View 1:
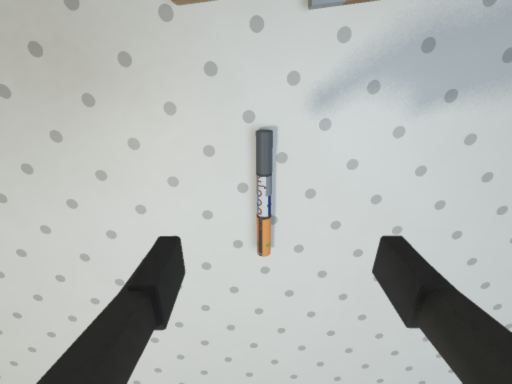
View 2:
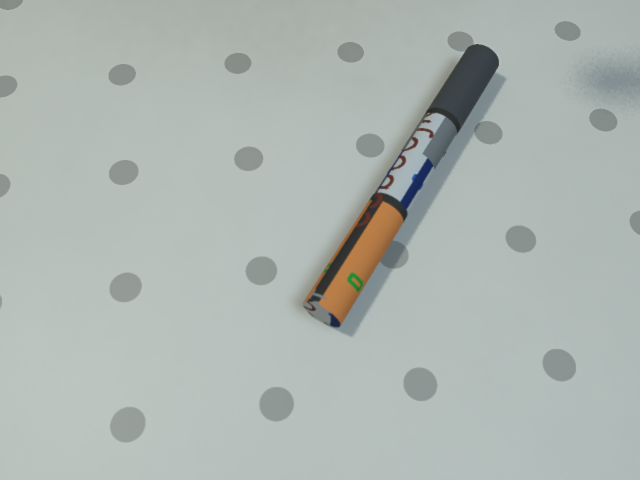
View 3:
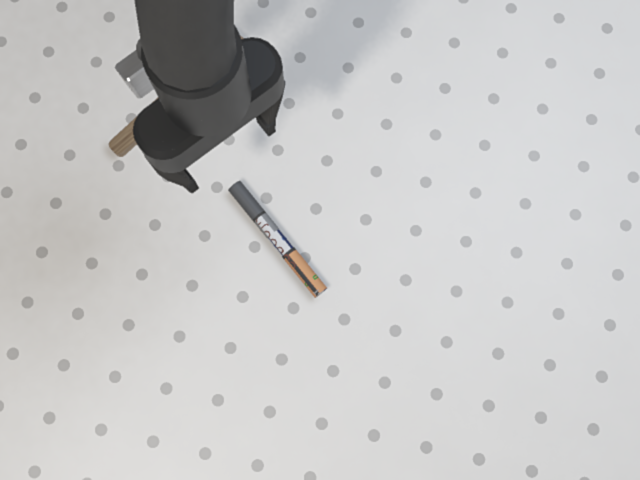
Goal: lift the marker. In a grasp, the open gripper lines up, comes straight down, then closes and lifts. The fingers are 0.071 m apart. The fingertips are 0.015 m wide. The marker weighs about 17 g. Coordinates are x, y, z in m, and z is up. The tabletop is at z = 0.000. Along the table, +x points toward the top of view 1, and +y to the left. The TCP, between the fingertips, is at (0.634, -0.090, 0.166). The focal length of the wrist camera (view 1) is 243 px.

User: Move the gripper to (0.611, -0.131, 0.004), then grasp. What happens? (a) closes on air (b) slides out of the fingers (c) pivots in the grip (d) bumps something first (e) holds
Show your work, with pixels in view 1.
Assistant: Open fingertips: (268, 169) and (337, 169)
Their height above the table: 0.004 m
Way in: a finger hits the marker at (264, 174).
Answer: d
